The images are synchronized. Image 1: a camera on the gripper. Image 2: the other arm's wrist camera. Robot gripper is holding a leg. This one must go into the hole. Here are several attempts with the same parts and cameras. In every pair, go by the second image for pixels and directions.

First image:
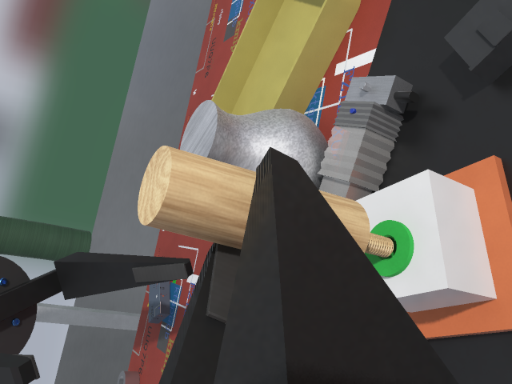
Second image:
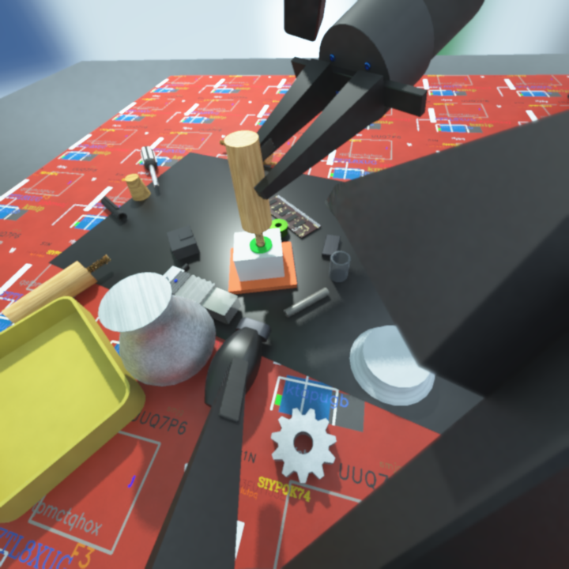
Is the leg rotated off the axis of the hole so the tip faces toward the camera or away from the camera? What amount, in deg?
0 degrees
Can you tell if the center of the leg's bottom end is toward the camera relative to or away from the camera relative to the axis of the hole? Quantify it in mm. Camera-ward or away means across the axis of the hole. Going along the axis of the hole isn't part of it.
0.0 mm
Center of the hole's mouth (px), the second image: (260, 243)

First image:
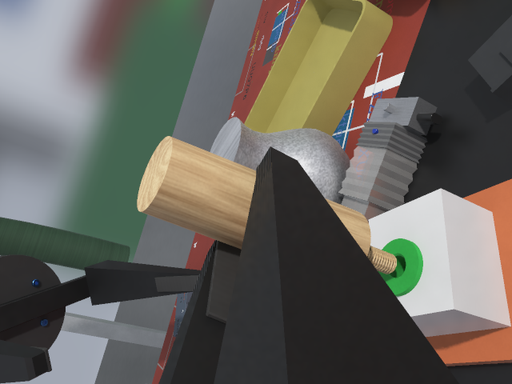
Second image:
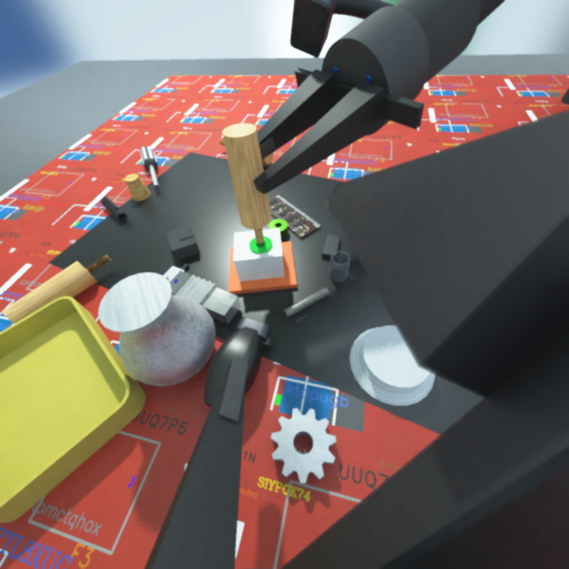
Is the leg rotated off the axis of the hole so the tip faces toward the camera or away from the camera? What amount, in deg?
3 degrees toward
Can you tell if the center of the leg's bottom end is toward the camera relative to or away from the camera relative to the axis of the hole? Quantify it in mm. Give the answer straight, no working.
0.1 mm away
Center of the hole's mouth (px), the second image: (260, 243)

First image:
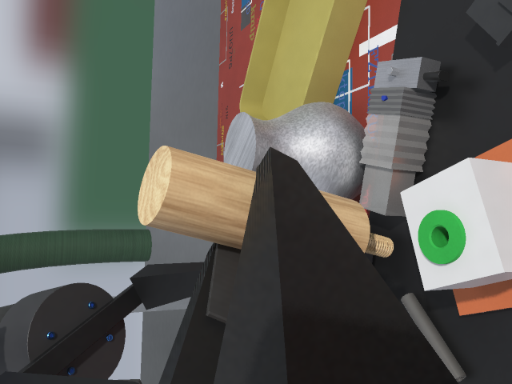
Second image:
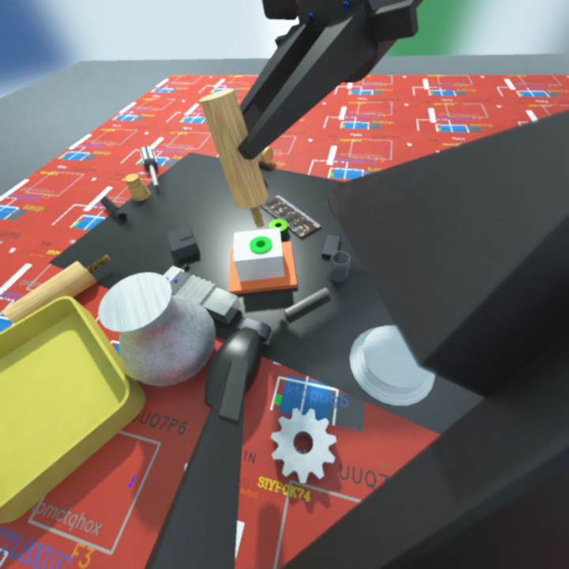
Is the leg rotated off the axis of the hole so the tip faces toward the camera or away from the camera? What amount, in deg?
10 degrees toward
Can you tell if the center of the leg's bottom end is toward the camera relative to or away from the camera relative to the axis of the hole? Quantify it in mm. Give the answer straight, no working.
4.6 mm toward
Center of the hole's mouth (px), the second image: (260, 243)

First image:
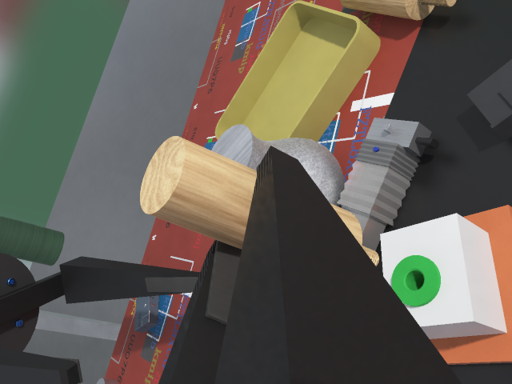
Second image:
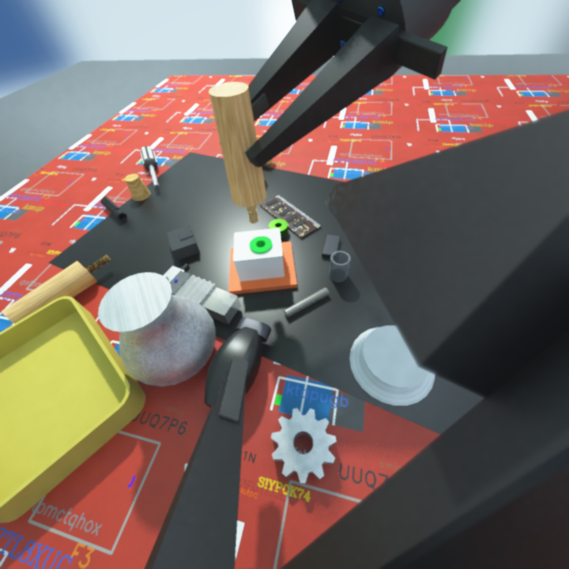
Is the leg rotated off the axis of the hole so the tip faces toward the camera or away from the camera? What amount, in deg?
0 degrees
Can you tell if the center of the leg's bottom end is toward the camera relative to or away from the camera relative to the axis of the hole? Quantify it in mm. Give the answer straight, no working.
1.2 mm toward
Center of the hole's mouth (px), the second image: (260, 243)

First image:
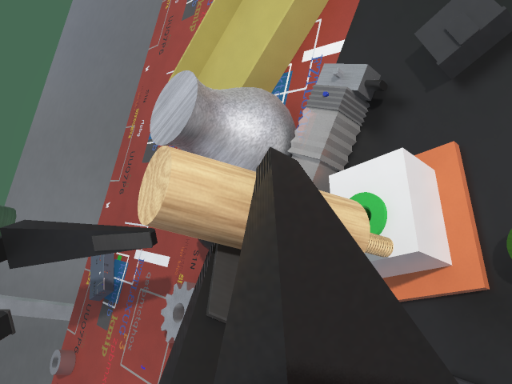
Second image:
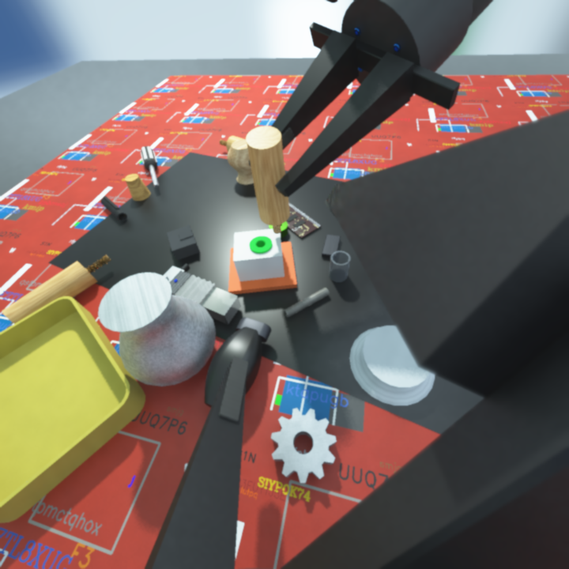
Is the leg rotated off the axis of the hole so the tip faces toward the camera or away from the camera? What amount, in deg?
10 degrees away
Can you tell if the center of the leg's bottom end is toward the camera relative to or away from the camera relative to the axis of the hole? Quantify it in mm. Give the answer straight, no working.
10.6 mm away
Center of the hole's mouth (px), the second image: (260, 243)
